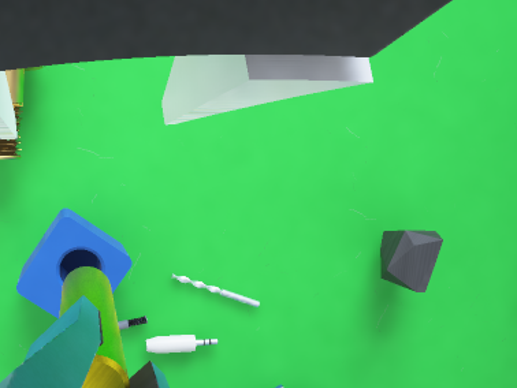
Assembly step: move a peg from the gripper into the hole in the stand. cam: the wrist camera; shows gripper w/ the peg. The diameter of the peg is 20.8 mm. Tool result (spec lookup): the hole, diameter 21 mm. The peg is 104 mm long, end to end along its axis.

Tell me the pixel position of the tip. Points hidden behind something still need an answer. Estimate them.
[86, 289]

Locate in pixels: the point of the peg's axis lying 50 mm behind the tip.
[88, 327]

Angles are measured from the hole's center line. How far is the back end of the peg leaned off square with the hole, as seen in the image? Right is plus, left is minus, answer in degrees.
-1.6°

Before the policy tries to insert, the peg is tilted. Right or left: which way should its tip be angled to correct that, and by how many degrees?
Left, 1.6 degrees

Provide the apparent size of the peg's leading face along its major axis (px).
42 px

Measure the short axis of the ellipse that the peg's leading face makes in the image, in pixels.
41 px

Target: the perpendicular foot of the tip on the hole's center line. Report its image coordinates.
[83, 289]

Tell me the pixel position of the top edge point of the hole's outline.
[80, 249]

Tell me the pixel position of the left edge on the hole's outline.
[59, 271]

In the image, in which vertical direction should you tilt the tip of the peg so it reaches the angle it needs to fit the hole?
Down

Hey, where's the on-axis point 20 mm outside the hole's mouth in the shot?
[82, 279]

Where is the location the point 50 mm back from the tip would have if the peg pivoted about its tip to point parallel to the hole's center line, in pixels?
[92, 323]

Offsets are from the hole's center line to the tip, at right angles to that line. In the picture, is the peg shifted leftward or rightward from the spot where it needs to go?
It's shifted rightward.

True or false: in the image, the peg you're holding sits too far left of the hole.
False

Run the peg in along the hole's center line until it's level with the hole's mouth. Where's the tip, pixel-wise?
[83, 271]
